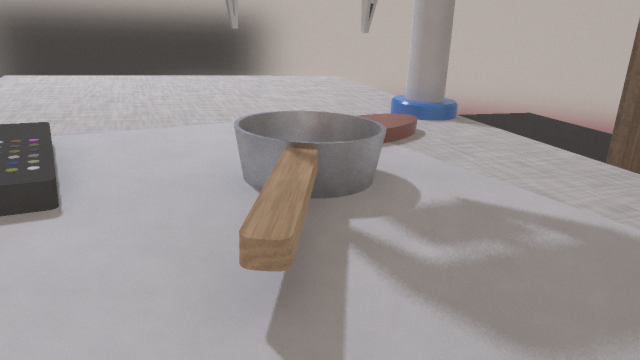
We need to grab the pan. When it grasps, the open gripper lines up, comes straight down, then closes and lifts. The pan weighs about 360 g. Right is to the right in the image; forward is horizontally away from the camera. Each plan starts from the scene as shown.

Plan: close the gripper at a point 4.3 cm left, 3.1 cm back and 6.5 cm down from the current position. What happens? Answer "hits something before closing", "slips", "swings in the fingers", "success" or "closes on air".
closes on air

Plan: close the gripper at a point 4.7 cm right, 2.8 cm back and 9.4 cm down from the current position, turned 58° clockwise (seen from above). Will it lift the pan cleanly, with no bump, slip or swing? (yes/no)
no

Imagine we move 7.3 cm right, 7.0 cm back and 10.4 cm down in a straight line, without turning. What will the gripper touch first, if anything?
The pan
